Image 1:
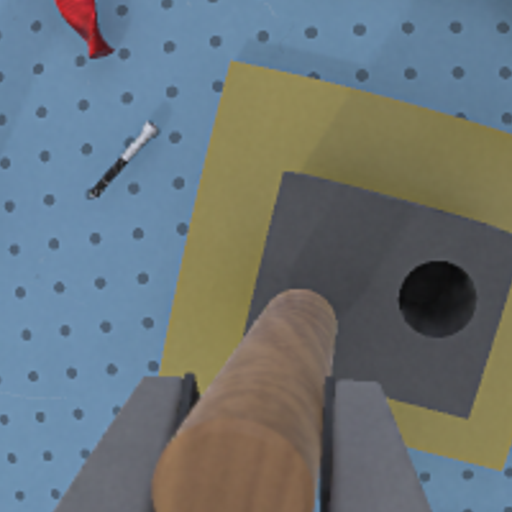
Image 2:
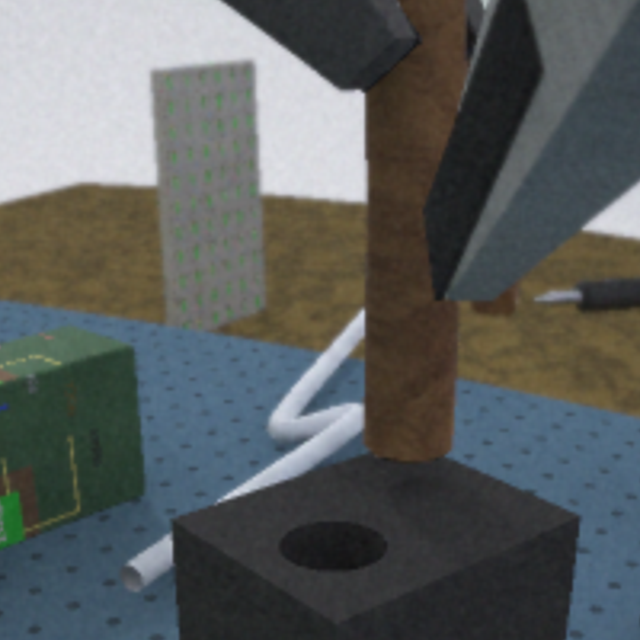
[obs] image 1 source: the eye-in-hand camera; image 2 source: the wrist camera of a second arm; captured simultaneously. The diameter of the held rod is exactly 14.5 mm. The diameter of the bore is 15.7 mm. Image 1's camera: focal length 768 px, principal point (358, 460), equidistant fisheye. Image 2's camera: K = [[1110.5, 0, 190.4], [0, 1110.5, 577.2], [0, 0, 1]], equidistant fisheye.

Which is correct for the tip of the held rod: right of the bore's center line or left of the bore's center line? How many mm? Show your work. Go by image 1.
Leading end at (299, 325), bore at (437, 299)
Gap along the axis ≈ 4.9 mm
Pushed straight in, it lands at (300, 320)
Its miss has a component of 137.3 px left
Scale that way ≈ 5.04 px/mm
Offset = 137.3 / 5.04 = 27.2 mm
Answer: 27.2 mm left
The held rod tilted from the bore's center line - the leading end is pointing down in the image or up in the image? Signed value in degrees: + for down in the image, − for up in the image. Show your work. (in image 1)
Leading end at (299, 325)
50 mm back along its center line: (272, 392)
If it were straight, that would be at (272, 399)
The difference has a component of 6.8 px up in the image
At about 7.33 px/mm, that's 6.8 / 7.33 = 0.9 mm
Its tail end leans asin(0.9 / 50) = 1° that way, so its leading end points down in the image
Answer: 1
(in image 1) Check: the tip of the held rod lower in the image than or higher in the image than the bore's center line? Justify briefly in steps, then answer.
Leading end at (299, 325), bore at (437, 299)
Gap along the axis ≈ 4.9 mm
Pushed straight in, it lands at (300, 320)
Its miss has a component of 21.3 px down in the image
Scale that way ≈ 4.94 px/mm
Offset = 21.3 / 4.94 = 4.3 mm
Answer: Lower
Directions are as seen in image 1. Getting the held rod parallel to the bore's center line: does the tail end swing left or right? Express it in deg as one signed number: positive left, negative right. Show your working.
Leading end at (299, 325)
50 mm back along its center line: (272, 392)
If it were straight, that would be at (272, 399)
The difference has a component of 0.5 px right
At about 7.59 px/mm, that's 0.5 / 7.59 = 0.1 mm
Its tail end leans asin(0.1 / 50) = 0° that way
Answer: 0
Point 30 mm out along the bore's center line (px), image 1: (457, 329)
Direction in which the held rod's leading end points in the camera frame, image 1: [0.00, -0.35, 0.94]
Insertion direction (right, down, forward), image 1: [0.00, -0.36, 0.93]
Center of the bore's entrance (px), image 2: (333, 545)
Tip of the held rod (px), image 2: (407, 447)
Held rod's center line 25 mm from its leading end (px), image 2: (412, 297)
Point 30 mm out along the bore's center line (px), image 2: (331, 343)
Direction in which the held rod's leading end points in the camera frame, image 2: [0.05, 0.87, 0.50]
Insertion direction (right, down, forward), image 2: [0.06, 0.87, 0.48]
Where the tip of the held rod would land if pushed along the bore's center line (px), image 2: (407, 475)
